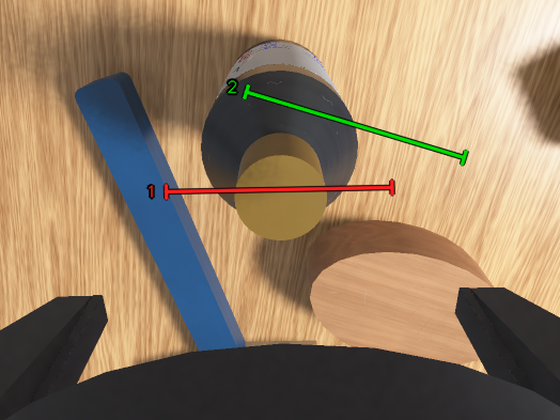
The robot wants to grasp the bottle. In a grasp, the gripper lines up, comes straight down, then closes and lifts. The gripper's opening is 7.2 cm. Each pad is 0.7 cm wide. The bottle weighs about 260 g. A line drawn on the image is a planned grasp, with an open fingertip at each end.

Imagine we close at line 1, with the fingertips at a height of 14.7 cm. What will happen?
It's held firmly, and lifts cleanly.
